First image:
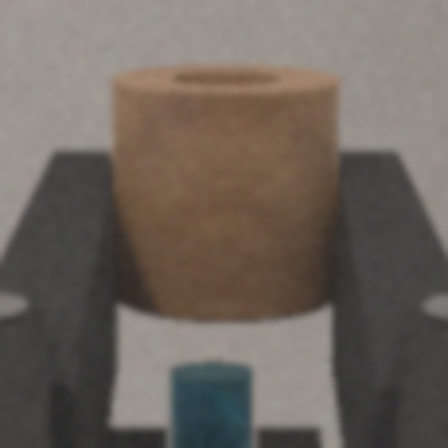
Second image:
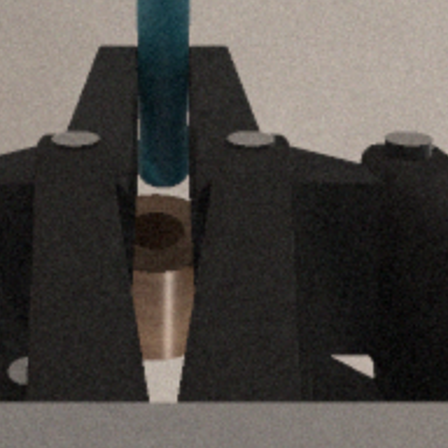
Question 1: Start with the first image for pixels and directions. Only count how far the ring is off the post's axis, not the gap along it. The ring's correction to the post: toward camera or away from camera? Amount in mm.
Away from camera, 4.5 mm.

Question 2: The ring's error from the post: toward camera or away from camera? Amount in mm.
Toward camera, 4.5 mm.

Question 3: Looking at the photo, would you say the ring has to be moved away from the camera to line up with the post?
Yes

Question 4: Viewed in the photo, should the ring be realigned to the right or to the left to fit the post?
Left

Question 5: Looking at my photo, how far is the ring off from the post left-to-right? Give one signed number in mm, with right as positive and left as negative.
+1.1 mm

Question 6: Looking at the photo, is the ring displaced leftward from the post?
No
